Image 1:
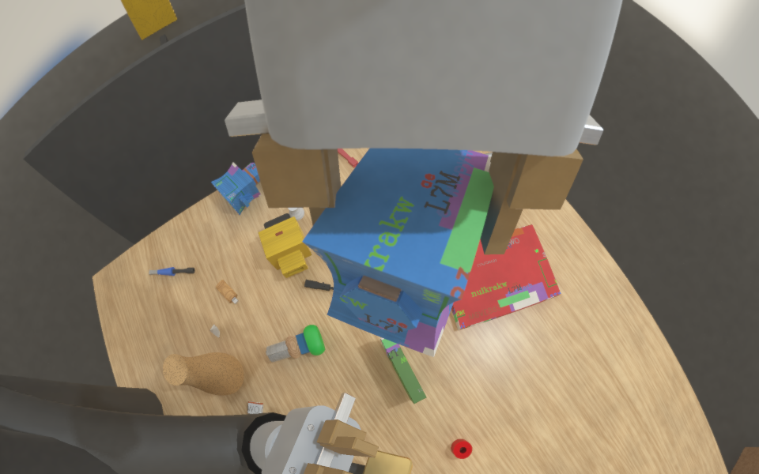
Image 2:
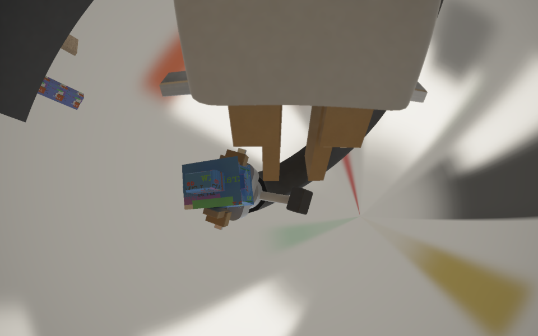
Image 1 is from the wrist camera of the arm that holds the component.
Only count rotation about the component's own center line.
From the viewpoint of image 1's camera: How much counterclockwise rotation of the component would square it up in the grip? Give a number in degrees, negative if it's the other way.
23
